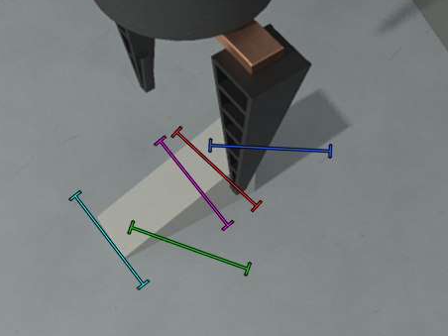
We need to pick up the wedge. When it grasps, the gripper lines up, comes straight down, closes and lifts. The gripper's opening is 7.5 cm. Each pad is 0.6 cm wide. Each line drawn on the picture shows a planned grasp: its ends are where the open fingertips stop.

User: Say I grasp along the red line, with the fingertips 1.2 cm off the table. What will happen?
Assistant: It's held firmly, and lifts cleanly.
